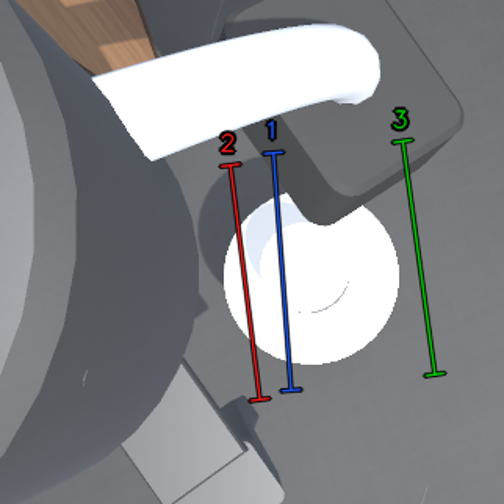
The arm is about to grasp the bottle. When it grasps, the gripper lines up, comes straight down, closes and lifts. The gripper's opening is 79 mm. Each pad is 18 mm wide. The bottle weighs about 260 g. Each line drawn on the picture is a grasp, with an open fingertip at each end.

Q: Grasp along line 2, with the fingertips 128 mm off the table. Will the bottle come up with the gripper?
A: No
